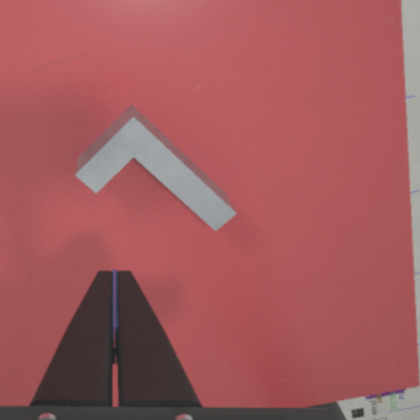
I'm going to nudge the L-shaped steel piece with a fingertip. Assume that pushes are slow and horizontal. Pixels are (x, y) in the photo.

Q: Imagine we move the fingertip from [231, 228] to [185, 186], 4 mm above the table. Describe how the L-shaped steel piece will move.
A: It slides along with almost no turn.
